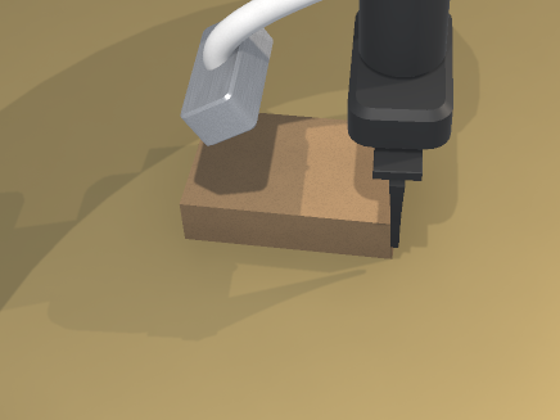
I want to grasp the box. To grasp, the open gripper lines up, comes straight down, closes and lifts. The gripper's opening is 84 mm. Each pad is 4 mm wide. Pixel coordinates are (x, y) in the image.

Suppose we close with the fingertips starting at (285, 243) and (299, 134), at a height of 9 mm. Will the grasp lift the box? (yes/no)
yes
